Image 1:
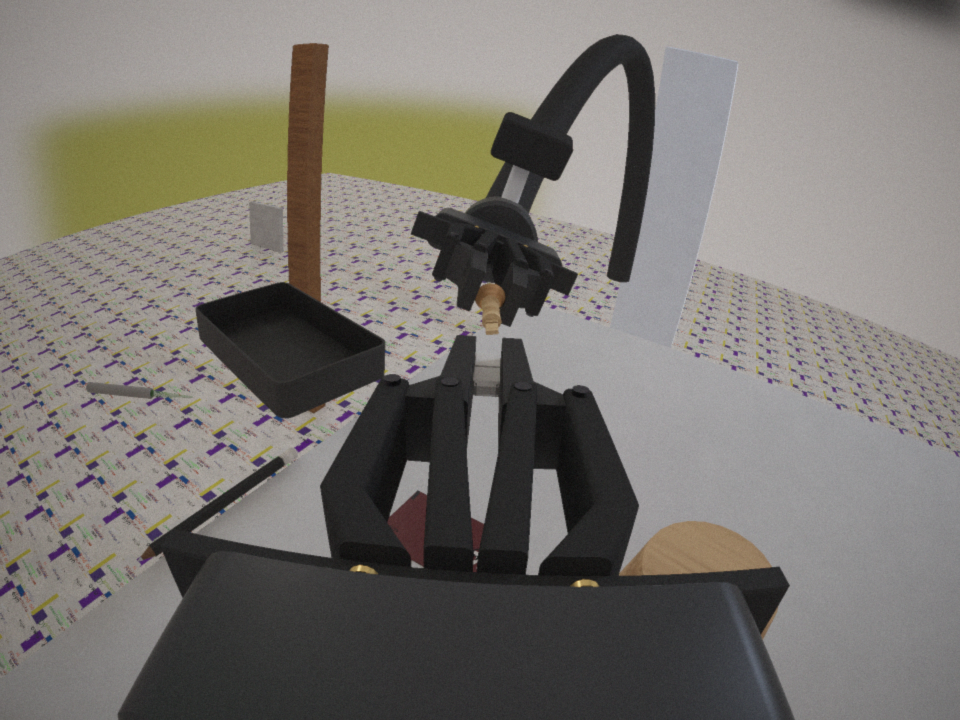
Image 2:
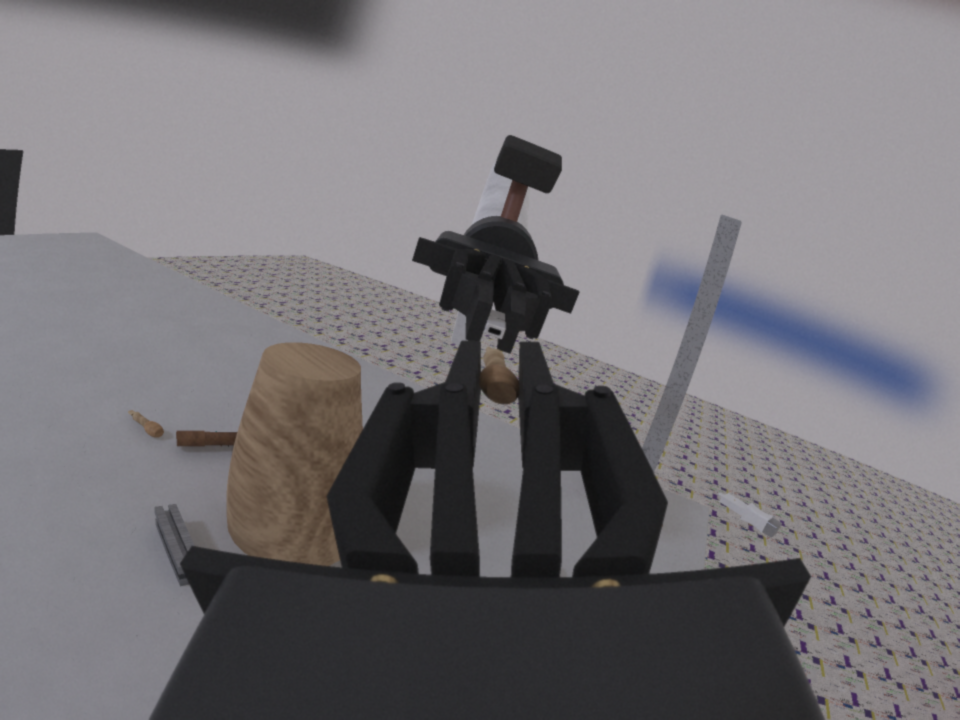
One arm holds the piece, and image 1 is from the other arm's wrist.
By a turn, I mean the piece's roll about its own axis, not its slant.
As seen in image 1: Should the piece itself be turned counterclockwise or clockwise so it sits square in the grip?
Clockwise
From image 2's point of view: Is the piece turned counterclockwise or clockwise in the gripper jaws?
Clockwise
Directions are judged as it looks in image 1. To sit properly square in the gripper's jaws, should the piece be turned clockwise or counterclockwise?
Clockwise
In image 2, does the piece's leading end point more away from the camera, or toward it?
Away
